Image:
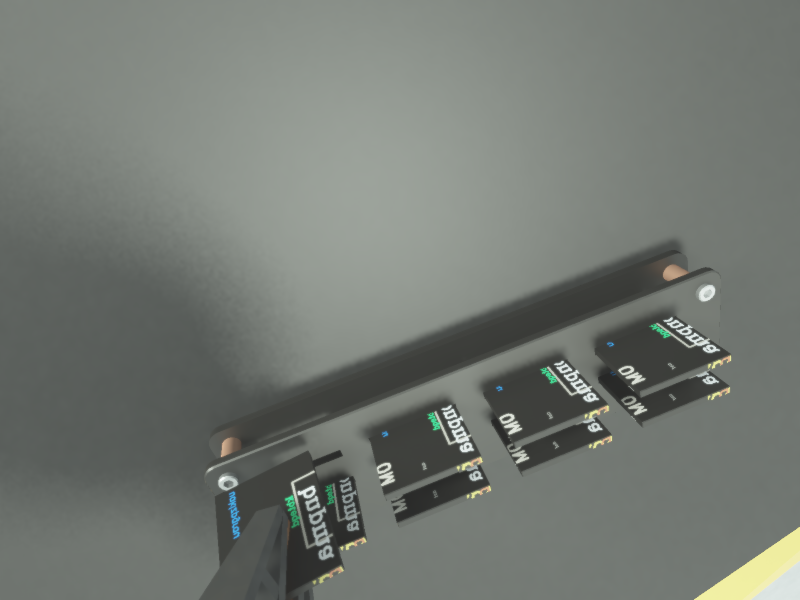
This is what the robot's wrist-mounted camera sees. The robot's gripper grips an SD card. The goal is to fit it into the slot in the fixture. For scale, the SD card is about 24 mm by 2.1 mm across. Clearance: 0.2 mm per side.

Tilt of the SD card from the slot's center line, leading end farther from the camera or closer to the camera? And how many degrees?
closer, 2°
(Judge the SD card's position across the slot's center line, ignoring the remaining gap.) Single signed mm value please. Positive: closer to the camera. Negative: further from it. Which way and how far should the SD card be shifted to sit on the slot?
-4
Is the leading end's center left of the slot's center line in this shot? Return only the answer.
yes
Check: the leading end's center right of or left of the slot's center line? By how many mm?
left, 8 mm
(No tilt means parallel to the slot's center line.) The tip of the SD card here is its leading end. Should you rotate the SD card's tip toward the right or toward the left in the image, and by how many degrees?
Toward the right, 8°
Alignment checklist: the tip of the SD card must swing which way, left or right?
right
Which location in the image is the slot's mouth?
(297, 470)
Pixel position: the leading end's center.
(263, 474)
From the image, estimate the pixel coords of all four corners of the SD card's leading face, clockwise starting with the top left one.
(214, 495), (307, 449), (311, 454), (218, 500)
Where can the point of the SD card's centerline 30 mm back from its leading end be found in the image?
(284, 589)
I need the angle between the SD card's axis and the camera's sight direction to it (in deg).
47°
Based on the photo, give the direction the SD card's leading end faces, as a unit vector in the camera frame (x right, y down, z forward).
[-0.35, -0.46, 0.81]
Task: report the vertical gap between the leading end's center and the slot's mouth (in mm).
5 mm
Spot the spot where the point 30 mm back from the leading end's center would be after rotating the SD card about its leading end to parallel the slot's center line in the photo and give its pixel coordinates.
(262, 590)
